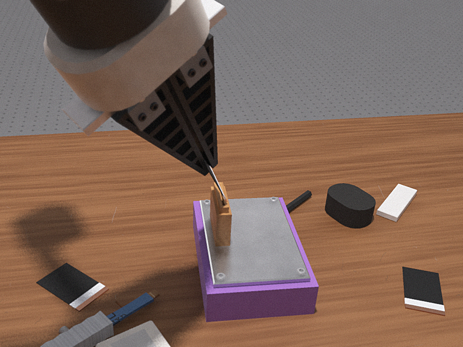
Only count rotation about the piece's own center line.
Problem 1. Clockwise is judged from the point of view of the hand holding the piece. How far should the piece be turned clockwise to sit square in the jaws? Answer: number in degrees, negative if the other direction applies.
-20
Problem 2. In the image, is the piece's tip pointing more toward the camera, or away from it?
Away
